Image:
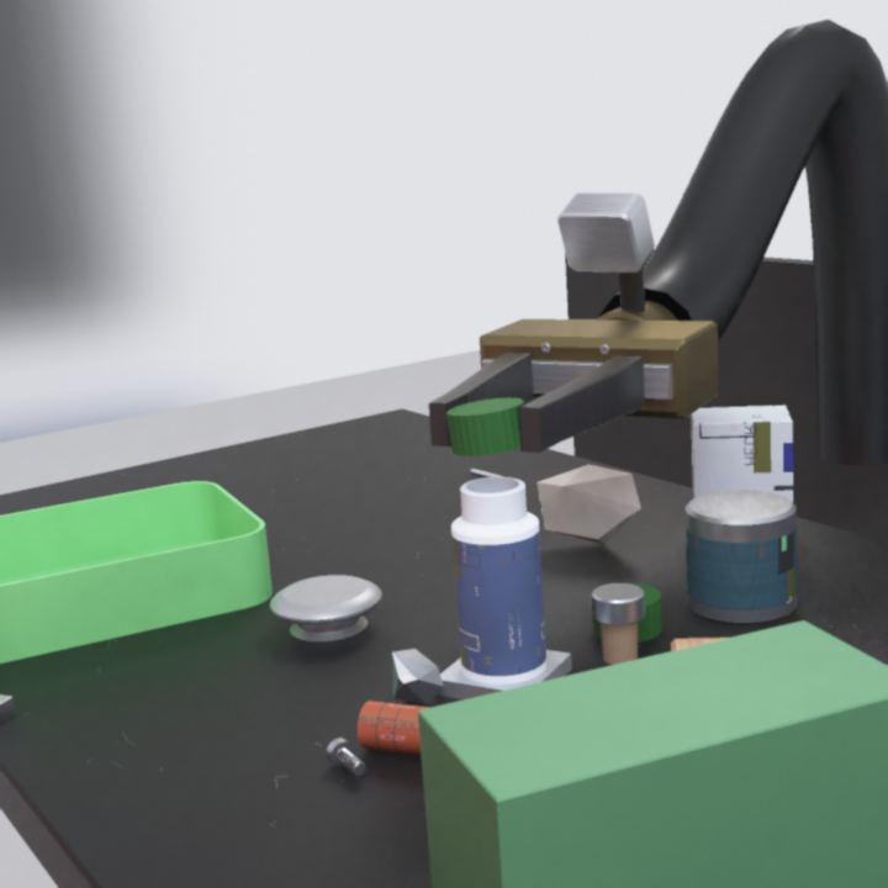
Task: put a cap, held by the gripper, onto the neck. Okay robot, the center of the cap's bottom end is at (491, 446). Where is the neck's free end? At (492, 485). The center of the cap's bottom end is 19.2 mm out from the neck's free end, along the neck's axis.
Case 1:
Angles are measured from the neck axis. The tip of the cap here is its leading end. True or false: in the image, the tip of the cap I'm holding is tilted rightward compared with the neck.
True

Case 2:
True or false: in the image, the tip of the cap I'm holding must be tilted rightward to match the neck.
False

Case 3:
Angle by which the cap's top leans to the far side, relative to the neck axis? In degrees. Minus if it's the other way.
3
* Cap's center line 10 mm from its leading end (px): (487, 426)
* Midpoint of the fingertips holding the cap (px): (483, 427)
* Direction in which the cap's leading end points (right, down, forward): [0.16, 0.97, 0.20]
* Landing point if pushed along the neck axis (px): (493, 485)
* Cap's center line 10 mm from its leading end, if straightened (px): (489, 426)
